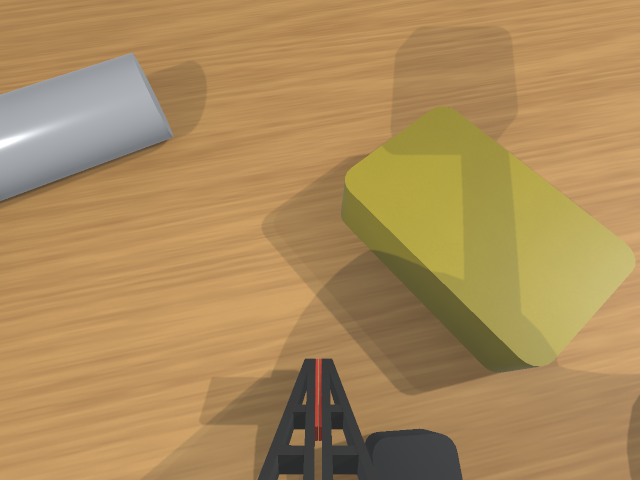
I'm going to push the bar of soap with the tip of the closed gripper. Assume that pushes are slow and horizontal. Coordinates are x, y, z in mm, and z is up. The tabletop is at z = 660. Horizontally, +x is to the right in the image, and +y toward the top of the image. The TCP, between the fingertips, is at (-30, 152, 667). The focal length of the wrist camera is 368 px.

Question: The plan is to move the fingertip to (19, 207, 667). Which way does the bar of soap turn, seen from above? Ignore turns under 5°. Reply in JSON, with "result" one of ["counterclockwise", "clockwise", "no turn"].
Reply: {"result": "clockwise"}
